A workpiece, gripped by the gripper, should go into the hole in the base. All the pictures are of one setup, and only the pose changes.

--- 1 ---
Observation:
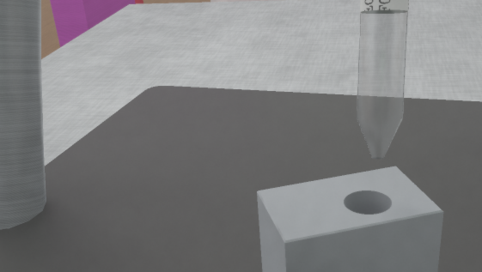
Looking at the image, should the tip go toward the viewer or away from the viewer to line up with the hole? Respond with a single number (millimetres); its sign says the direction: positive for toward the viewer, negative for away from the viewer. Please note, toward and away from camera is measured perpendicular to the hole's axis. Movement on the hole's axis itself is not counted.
4.6

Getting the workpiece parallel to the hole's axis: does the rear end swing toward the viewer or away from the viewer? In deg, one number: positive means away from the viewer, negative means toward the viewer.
-18

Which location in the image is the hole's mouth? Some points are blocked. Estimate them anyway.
(367, 202)

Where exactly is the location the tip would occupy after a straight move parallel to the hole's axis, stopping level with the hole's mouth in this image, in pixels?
(376, 196)

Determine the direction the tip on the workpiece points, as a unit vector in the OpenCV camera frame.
[0.00, 0.98, 0.20]

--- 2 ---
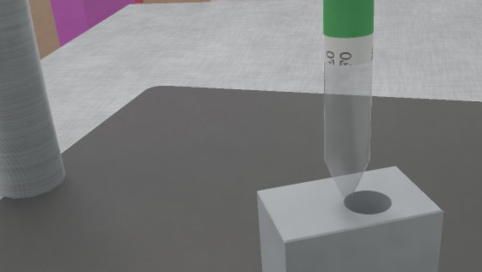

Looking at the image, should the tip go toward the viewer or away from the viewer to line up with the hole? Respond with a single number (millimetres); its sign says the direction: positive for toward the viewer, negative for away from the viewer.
1.7

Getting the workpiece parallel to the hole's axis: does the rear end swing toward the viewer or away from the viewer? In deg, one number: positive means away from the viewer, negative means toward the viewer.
-4

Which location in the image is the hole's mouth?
(367, 202)

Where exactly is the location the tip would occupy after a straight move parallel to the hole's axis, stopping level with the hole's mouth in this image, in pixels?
(346, 199)

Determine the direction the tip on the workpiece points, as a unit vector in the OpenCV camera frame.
[0.06, 0.90, 0.43]

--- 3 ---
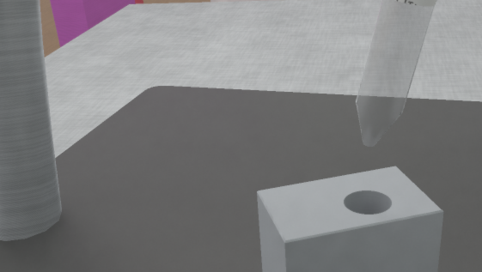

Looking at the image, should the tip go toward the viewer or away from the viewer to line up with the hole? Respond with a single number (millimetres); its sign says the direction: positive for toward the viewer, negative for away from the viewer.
2.4

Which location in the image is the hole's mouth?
(367, 202)

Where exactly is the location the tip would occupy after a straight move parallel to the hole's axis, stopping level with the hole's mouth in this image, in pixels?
(366, 198)

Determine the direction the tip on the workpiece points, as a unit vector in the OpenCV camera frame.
[-0.15, 0.86, 0.50]

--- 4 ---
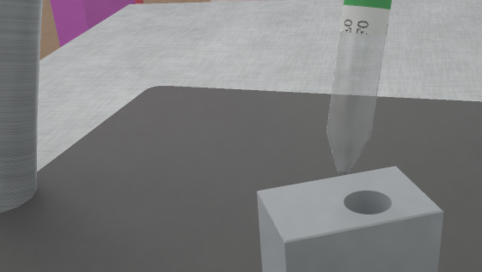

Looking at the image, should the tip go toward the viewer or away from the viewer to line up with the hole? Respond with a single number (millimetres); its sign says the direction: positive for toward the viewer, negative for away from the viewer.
7.8

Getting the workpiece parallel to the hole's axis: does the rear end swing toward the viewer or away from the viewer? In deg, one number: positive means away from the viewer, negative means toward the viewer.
-14

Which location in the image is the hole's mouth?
(367, 202)

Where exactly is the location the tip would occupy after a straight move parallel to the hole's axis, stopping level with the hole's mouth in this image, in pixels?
(342, 191)

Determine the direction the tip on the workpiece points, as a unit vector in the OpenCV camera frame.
[-0.10, 0.96, 0.27]

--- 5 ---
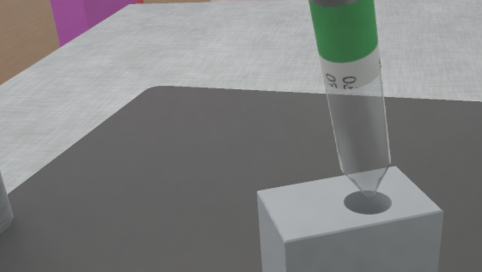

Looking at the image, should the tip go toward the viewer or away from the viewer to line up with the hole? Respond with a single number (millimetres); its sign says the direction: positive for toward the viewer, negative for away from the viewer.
-13.1

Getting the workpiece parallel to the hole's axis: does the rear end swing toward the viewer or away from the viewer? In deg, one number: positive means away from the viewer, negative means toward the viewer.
18

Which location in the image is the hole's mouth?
(367, 202)

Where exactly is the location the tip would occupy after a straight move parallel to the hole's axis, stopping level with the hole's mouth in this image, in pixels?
(368, 221)

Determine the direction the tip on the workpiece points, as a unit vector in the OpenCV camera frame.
[0.24, 0.67, 0.70]

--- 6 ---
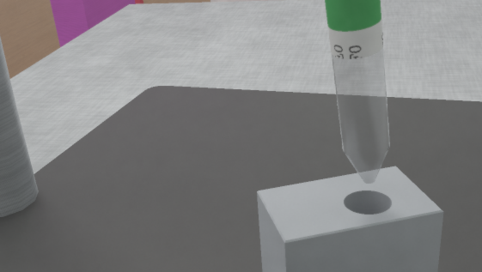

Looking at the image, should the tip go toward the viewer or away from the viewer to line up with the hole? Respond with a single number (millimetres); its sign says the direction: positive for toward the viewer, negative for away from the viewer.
0.0

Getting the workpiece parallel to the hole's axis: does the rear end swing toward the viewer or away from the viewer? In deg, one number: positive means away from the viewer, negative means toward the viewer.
6

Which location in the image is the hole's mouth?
(367, 202)

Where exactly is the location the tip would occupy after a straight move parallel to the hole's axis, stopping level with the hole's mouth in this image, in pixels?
(368, 202)

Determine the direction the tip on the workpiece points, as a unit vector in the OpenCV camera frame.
[0.19, 0.81, 0.56]

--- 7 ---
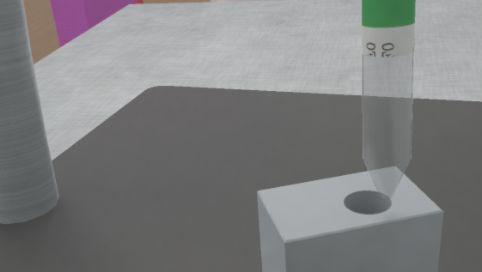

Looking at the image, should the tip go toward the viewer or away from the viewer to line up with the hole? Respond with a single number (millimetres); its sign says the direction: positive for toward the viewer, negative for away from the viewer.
-6.0

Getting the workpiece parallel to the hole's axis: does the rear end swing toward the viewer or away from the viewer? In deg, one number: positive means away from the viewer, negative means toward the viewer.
-6

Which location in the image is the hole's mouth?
(367, 202)

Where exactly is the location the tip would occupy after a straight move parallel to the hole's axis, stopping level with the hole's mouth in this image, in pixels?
(385, 211)

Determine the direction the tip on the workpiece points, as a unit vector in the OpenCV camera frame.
[0.08, 0.92, 0.39]

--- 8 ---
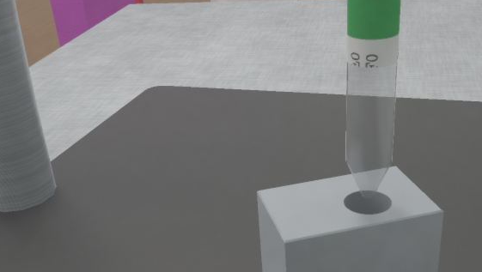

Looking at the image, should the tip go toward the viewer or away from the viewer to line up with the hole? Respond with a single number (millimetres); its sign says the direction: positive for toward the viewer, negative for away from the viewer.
0.0

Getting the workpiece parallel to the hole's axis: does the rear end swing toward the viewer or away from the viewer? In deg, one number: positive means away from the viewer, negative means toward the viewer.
0

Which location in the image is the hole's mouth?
(367, 202)

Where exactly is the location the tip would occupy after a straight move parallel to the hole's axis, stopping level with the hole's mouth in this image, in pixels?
(367, 202)

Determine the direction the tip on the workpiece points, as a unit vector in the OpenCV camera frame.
[0.07, 0.87, 0.48]
